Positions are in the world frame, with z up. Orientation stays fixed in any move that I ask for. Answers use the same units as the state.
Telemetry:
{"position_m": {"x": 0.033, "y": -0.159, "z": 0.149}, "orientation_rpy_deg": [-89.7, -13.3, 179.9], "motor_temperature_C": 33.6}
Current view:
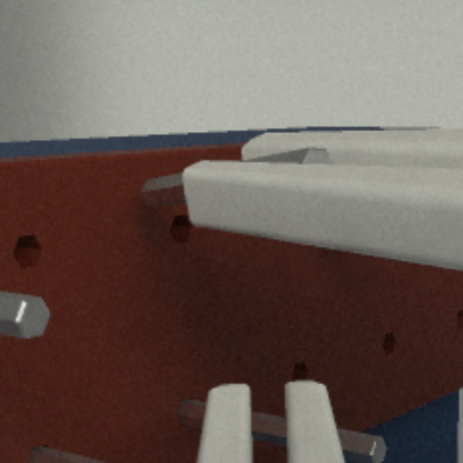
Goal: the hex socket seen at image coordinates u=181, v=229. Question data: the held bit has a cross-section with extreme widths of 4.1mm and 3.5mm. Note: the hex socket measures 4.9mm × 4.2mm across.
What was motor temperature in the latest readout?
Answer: 33.6 C
